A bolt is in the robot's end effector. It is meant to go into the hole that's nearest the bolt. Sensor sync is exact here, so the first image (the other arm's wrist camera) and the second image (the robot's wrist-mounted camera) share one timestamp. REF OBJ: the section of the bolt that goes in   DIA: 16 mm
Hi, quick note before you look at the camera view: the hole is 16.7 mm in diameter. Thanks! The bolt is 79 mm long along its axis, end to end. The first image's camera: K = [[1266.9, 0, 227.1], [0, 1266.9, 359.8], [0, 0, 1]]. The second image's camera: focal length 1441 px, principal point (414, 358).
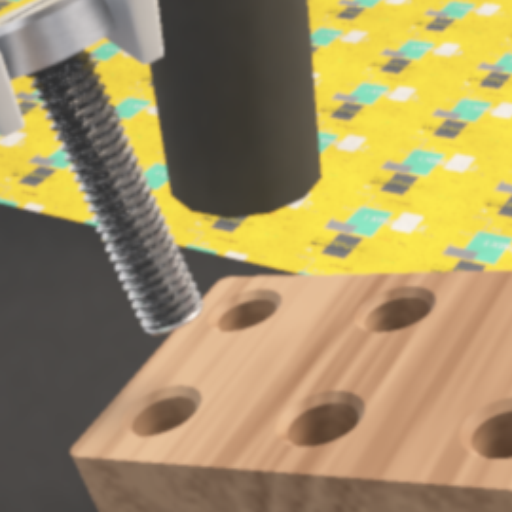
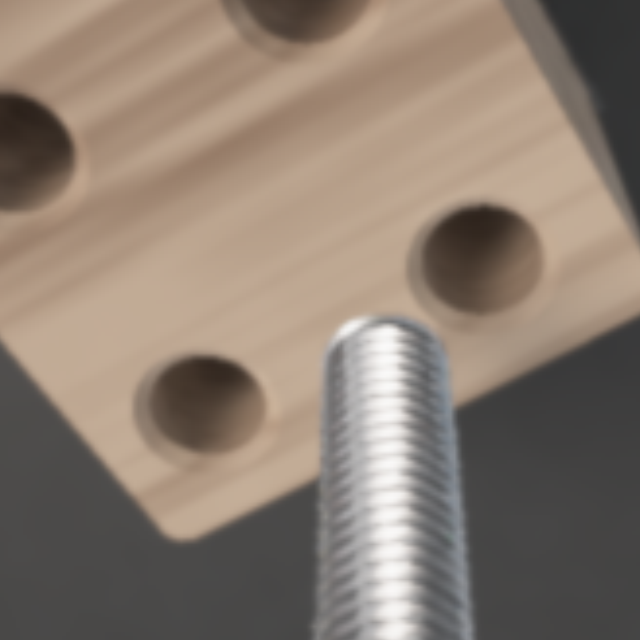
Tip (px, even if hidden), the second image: (385, 361)
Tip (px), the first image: (175, 318)
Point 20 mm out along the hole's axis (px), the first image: (132, 342)
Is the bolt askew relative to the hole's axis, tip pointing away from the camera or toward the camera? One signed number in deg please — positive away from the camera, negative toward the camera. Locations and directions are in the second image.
-7
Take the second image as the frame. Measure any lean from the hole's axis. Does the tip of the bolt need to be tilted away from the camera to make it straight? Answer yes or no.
yes
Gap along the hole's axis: 17.7 mm
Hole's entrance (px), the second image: (483, 267)
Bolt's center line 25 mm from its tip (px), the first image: (132, 227)
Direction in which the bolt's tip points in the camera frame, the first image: [0.38, 0.85, 0.38]
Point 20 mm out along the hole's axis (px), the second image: (494, 341)
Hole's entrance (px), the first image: (161, 410)
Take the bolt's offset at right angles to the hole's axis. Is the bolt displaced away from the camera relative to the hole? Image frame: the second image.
Yes
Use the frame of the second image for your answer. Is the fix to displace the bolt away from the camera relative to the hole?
No
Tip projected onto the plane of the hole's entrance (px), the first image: (198, 378)
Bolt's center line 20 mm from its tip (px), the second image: (388, 471)
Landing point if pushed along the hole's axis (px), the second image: (384, 294)
